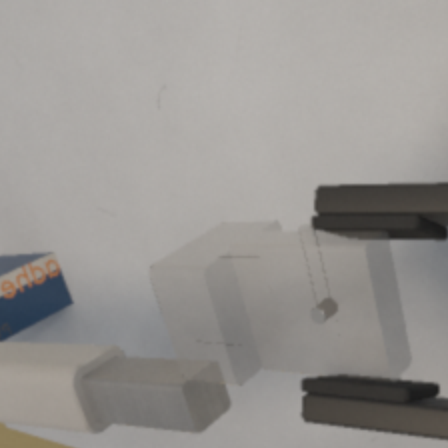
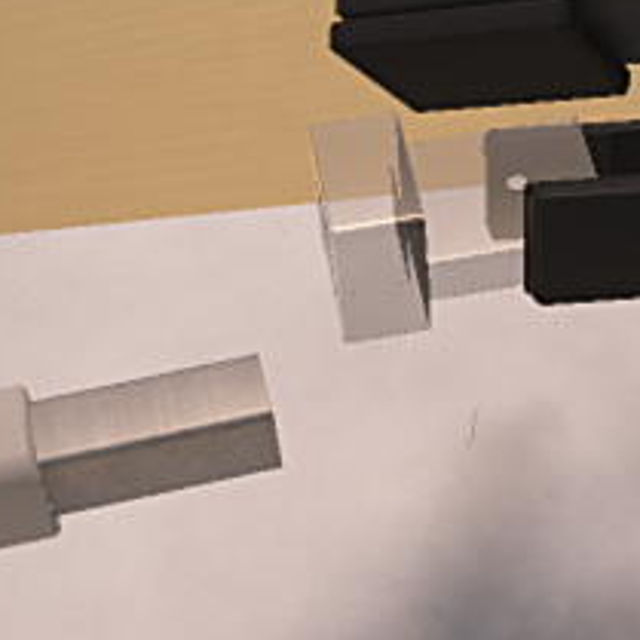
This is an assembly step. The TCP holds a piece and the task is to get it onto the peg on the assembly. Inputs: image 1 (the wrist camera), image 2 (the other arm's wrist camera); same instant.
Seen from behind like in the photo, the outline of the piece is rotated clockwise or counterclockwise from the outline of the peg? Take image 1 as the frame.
counterclockwise

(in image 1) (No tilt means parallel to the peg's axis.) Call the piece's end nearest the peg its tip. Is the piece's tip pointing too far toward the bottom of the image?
No

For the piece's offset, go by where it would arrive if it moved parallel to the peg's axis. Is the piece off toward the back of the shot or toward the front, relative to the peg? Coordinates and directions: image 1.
Toward the front

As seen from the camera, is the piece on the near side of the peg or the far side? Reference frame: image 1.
near

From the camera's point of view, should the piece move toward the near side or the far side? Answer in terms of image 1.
Toward the far side.

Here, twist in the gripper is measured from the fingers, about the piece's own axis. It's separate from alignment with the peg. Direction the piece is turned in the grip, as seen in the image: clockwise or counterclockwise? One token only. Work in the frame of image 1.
counterclockwise

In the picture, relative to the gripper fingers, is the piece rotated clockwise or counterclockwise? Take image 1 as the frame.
It's rotated counterclockwise.

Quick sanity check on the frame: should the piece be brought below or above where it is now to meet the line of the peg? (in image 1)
Below

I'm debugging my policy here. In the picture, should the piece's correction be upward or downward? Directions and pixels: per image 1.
Downward

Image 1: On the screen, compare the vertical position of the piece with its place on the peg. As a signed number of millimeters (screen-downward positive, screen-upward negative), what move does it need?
+19 mm
